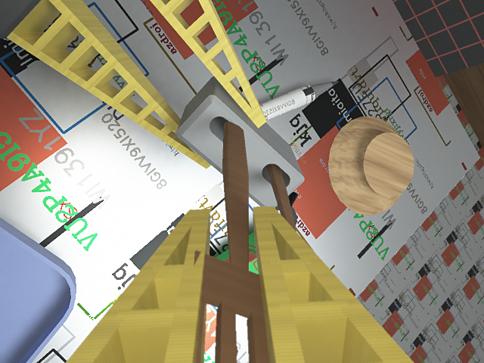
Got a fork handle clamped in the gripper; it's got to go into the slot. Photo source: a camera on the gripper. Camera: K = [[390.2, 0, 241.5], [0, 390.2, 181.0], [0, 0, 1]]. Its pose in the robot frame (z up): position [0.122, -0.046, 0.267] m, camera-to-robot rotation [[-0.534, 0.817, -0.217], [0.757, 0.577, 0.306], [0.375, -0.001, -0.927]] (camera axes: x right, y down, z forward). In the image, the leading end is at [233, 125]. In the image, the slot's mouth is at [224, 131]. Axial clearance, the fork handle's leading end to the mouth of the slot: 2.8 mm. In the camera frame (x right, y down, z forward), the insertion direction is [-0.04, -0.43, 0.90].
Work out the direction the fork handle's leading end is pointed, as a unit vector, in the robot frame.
[-0.53, 0.01, -0.85]
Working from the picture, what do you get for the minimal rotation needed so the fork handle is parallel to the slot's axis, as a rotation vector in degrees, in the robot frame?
[0, 0, 0]
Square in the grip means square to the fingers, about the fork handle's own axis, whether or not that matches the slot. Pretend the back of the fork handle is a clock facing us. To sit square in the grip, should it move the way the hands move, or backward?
It should move backward, 28°.
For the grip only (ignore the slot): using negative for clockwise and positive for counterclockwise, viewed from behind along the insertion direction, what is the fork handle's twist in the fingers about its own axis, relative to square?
-28°
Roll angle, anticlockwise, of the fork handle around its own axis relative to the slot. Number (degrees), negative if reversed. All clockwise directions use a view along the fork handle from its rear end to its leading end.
17
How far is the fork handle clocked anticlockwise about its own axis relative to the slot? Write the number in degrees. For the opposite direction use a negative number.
17
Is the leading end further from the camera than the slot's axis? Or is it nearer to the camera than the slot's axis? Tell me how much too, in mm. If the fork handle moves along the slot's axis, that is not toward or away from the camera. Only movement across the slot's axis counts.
3.2 mm nearer
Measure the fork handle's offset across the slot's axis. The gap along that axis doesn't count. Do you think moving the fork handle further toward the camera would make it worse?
Yes
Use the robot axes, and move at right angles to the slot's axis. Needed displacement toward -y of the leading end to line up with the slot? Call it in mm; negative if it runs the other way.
0.6
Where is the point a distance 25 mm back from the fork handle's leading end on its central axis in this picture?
[234, 147]
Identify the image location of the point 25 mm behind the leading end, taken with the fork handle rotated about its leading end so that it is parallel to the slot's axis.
[234, 147]
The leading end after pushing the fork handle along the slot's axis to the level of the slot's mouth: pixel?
[233, 123]
